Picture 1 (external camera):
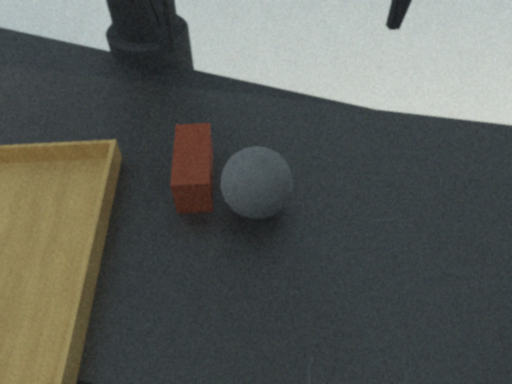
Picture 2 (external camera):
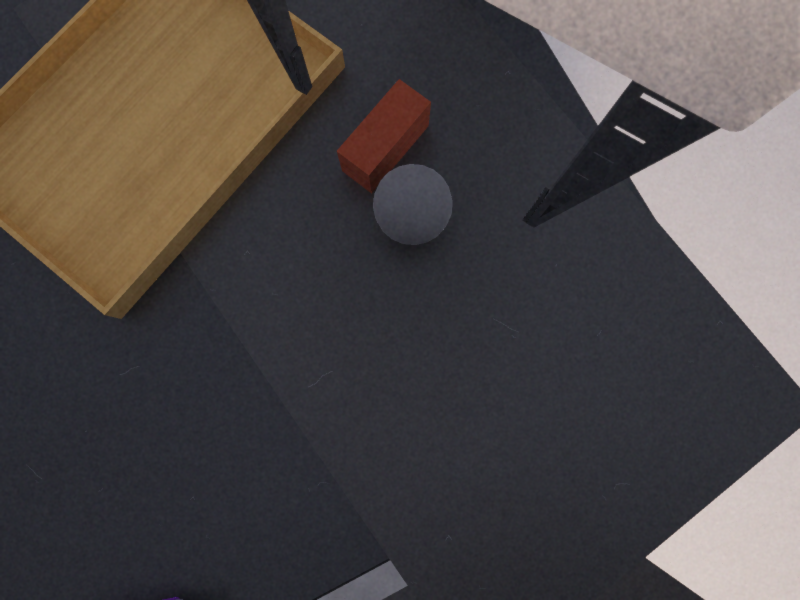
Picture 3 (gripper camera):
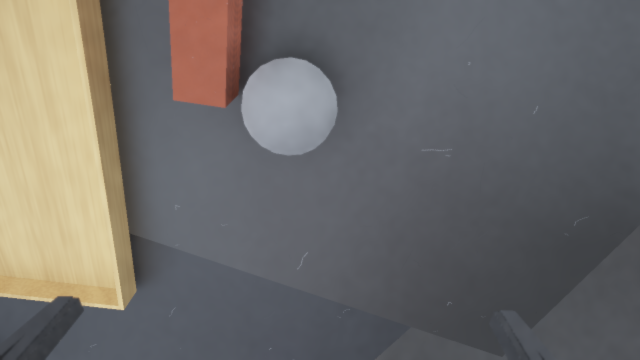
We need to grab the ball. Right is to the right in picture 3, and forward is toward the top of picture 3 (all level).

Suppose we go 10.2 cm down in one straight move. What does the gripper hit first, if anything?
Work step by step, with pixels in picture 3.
Path of the gripper's tip: (287, 309) to (306, 154)
Height above the table: 14.5 cm to 4.4 cm
Nothing is in the way.
Answer: Nothing
